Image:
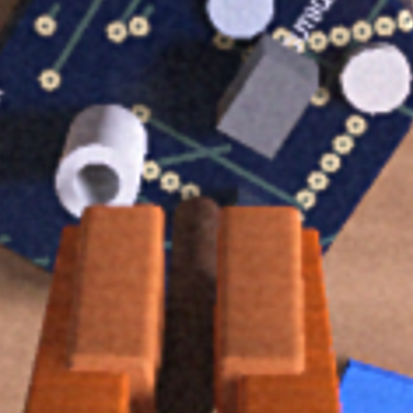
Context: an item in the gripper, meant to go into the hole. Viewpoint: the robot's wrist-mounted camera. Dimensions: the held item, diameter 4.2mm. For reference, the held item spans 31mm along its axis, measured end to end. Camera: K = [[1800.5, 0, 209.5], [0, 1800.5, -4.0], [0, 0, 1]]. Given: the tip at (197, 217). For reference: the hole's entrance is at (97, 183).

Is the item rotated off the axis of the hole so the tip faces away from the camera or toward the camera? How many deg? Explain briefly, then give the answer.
If it were straight, the item would be seen about 25° from end-on
It's seen about 24° from end-on
Its rear end leans 25 - 24 = 1° toward the camera, so its tip points away from the camera
Answer: 1° away
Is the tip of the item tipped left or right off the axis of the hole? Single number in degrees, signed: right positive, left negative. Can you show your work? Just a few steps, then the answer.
Tip at (197, 217)
30 mm back along its center line: (186, 392)
If it were straight, that would be at (181, 392)
The difference has a component of 5.4 px right
At about 13.93 px/mm, that's 5.4 / 13.93 = 0.4 mm
Its rear end leans asin(0.4 / 30) = 1° that way, so its tip points left
Answer: -1
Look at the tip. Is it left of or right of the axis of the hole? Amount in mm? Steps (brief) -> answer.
Tip at (197, 217), hole at (97, 183)
Gap along the axis ≈ 9.1 mm
Pushed straight in, it lands at (201, 176)
Its miss has a component of 101.7 px right
Scale that way ≈ 10.8 px/mm
Offset = 101.7 / 10.8 = 9.4 mm
Answer: 9.4 mm right
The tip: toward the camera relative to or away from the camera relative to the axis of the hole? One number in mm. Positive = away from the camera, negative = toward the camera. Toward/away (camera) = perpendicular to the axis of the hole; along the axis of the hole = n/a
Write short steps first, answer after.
Tip at (197, 217), hole at (97, 183)
Gap along the axis ≈ 9.1 mm
Pushed straight in, it lands at (201, 176)
Its miss has a component of 23.5 px toward the camera
Scale that way ≈ 9.95 px/mm
Offset = 23.5 / 9.95 = 2.4 mm
Answer: -2.4
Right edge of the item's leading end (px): (220, 221)
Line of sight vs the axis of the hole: 24°
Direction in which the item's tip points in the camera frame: [0.02, -0.30, 0.95]
